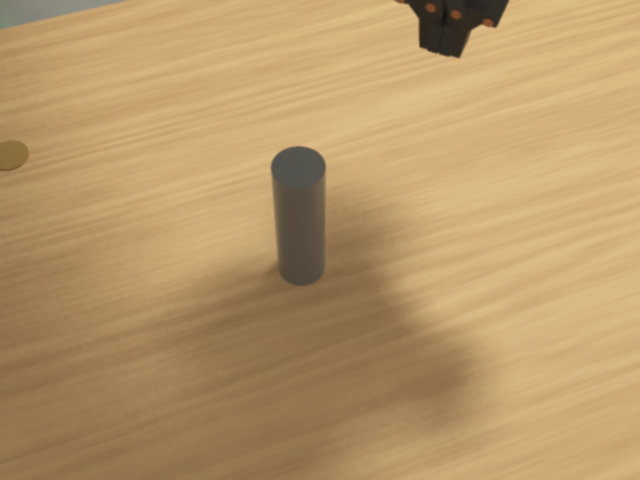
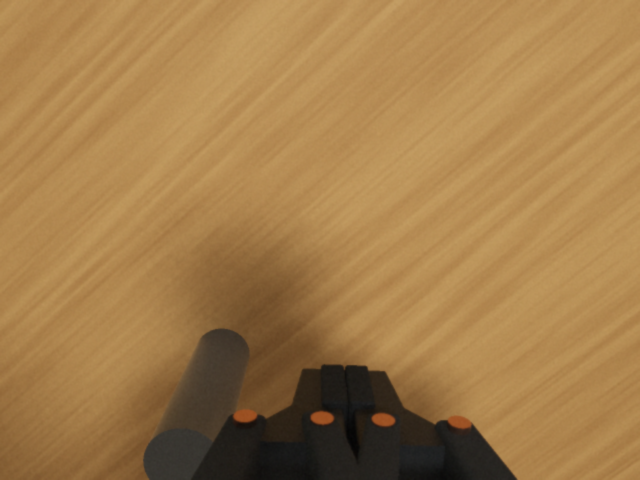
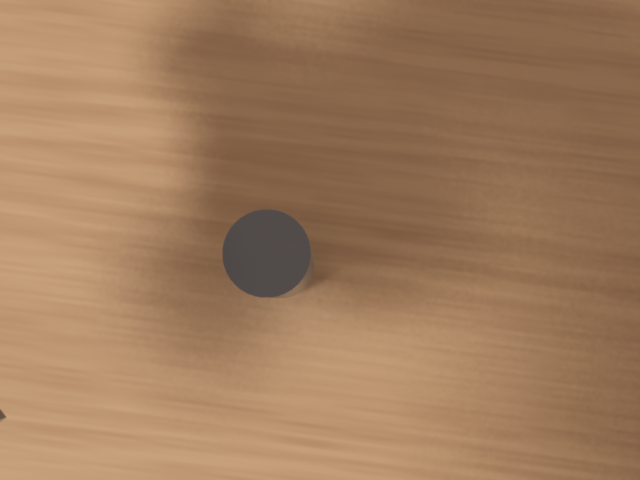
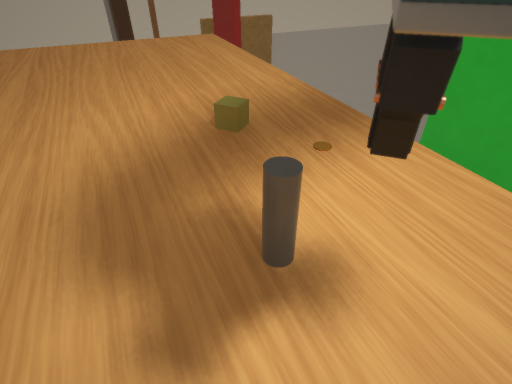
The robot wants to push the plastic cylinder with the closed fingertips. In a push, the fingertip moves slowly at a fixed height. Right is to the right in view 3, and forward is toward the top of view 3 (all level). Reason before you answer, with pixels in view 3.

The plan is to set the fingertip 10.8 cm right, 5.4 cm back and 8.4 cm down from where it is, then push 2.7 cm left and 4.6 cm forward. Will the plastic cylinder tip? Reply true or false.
Center of mass: (275, 261)
Path: (353, 396) to (278, 267)
The push is 6.0 cm up, and the edge of the base is 1.4 cm past the center of mass.
Tipping takes table friction over about 0.2, and most tables have more.
Answer: true
